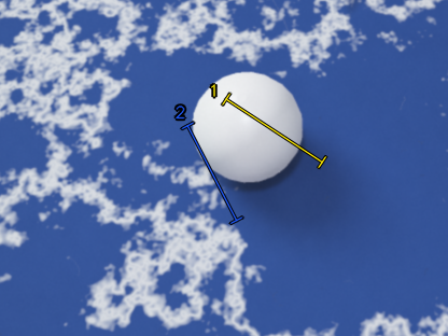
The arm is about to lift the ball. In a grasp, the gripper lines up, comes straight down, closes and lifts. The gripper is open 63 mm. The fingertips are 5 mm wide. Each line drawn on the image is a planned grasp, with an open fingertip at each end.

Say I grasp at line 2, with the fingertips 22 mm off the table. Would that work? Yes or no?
No
